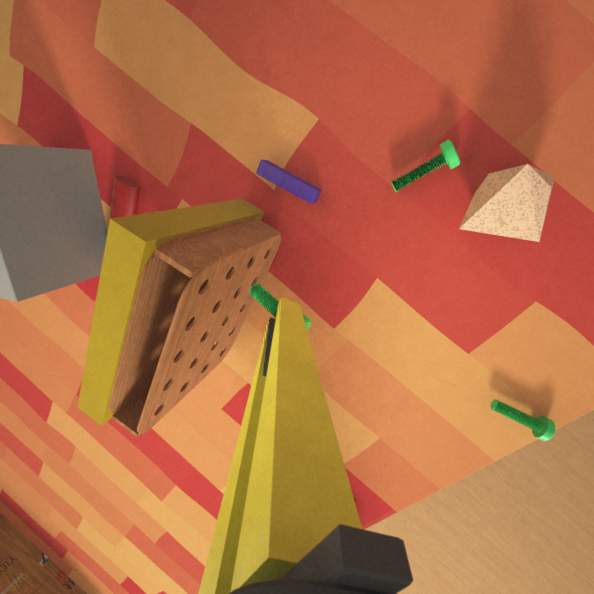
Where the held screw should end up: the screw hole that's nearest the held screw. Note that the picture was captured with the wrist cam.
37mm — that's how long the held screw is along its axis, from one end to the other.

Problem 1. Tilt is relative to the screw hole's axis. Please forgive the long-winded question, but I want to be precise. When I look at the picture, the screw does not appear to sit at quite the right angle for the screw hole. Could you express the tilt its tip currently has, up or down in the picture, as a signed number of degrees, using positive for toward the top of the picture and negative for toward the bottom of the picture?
+8°
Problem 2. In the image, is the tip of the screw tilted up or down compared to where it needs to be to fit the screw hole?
up
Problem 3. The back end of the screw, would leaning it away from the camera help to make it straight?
Yes
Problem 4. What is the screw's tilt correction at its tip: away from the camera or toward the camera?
The tip needs 14° toward the camera.
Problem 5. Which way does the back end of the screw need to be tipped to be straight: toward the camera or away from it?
The back end needs to be tipped away from the camera.
